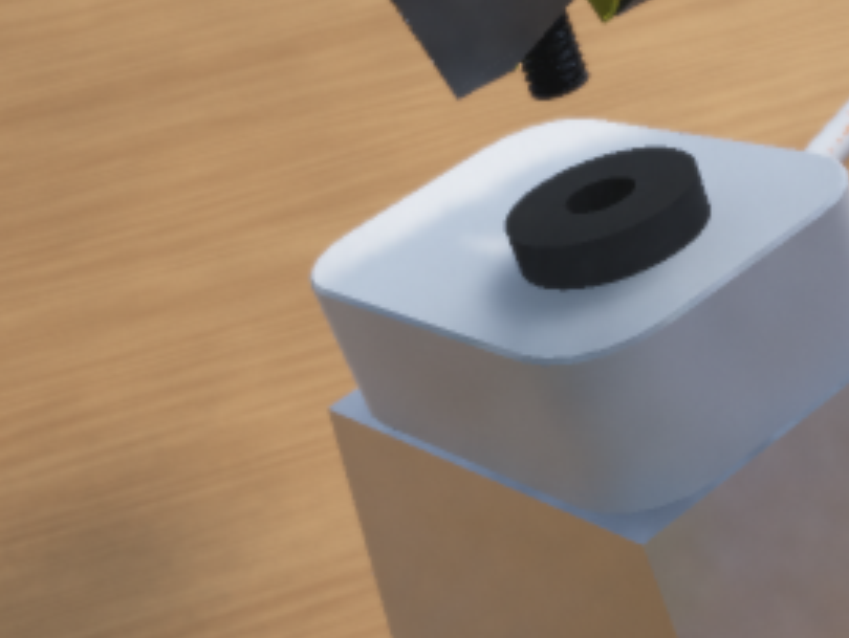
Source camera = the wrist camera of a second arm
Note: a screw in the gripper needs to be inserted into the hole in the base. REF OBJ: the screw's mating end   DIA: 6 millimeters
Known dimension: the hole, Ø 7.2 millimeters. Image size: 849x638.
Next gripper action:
It's lined up and straight, so slide it straight in.
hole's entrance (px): (600, 195)
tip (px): (560, 87)
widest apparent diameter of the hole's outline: 74 px
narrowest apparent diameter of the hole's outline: 28 px
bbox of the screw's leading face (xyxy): [531, 73, 589, 101]
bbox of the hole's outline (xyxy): [564, 177, 635, 213]
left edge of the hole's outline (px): (565, 207)
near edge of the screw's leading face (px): (563, 97)
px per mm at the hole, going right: 10.3
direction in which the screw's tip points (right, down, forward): [0.30, 0.78, 0.55]
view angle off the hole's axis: 68°
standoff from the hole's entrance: 11.3 mm
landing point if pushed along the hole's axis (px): (598, 195)
